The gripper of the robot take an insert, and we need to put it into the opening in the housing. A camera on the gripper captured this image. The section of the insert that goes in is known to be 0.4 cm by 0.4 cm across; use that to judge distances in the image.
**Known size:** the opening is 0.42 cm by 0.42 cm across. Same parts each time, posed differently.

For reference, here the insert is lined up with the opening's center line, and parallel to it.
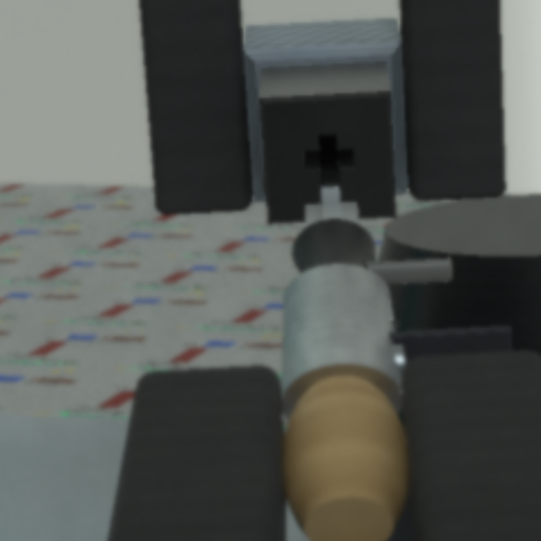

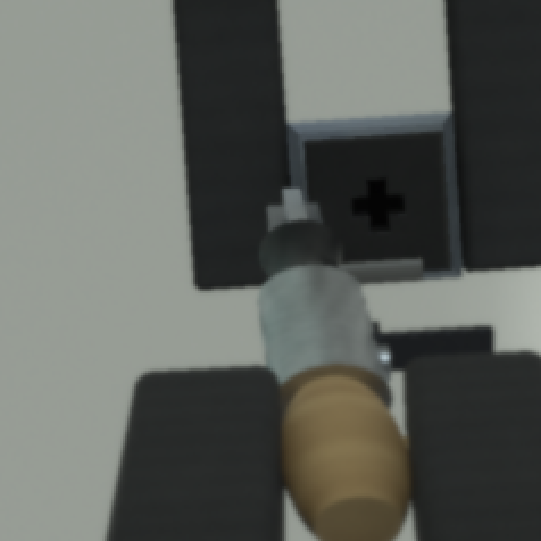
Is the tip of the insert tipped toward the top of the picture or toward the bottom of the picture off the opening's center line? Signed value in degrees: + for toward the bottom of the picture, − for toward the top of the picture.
-14

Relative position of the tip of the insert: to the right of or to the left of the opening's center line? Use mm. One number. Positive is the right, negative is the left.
-6.8

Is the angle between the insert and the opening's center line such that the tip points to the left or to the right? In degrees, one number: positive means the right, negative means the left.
-4

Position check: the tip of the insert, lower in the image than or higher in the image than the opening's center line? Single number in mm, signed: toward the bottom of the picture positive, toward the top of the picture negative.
0.4

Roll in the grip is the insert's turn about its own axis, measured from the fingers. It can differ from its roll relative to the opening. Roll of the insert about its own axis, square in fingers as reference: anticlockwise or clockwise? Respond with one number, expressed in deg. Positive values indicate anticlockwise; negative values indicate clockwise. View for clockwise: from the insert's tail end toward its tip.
0

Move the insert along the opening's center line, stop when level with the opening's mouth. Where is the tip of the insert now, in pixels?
(293, 211)

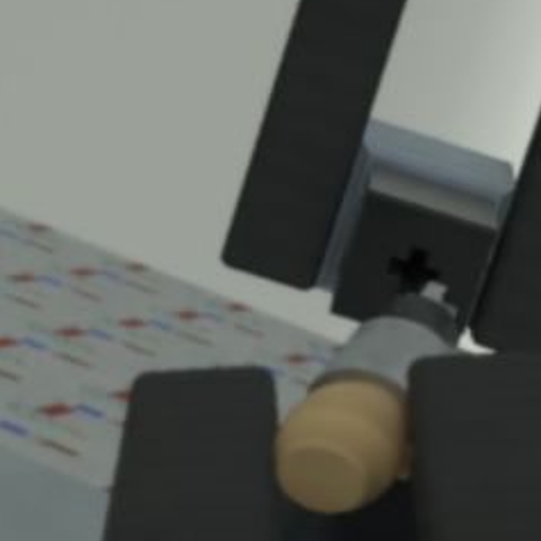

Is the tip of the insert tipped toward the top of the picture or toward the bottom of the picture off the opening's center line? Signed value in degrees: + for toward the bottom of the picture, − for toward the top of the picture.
6

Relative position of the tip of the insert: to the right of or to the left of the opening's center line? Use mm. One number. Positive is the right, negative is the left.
1.5

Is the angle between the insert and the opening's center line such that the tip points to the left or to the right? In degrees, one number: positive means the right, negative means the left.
6

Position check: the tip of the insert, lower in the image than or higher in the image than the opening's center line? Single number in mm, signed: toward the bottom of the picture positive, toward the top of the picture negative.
0.8

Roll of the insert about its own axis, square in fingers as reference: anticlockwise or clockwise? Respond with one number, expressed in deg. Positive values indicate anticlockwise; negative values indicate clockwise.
-20

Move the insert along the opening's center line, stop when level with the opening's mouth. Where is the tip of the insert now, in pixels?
(430, 283)

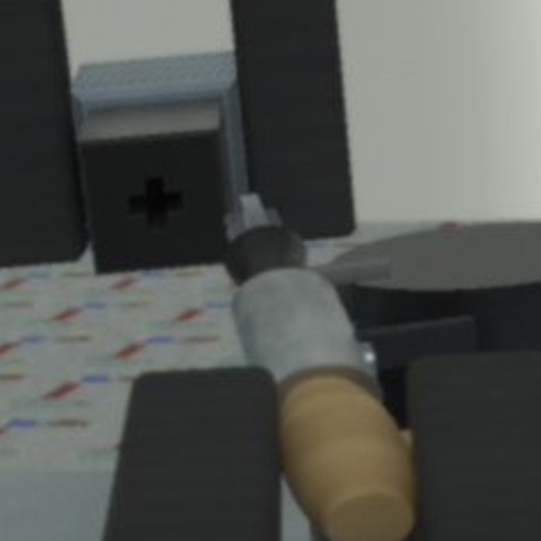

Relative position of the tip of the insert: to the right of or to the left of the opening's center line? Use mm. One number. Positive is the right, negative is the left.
7.5

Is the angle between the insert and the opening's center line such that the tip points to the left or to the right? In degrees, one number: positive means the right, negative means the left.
-7

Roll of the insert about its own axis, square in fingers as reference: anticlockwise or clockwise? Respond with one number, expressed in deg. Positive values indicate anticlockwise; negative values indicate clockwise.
2

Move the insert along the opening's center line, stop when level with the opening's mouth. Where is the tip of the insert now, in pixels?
(251, 211)
